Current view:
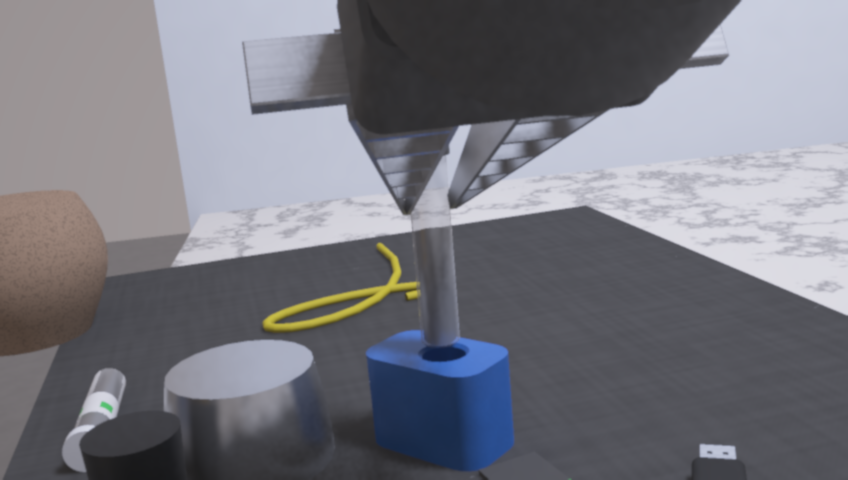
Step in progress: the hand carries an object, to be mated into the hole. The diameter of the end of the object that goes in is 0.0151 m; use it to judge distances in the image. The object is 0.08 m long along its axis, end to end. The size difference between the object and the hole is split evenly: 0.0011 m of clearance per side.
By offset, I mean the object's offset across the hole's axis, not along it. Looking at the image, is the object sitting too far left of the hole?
Yes

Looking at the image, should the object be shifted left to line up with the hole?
No

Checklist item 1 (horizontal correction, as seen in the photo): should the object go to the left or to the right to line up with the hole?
Right

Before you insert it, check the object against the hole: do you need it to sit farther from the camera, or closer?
Closer
